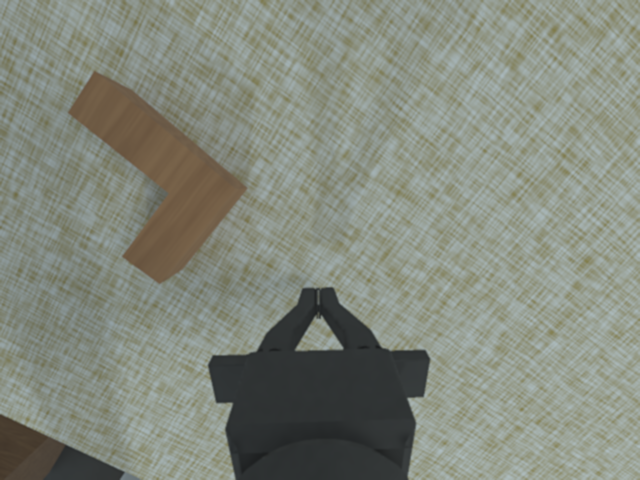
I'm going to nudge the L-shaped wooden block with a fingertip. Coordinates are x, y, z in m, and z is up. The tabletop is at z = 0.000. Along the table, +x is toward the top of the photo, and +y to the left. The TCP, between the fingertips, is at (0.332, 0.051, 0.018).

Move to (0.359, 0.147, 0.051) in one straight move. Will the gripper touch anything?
No

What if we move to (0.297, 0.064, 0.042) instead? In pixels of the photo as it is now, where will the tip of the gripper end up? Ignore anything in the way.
(296, 368)
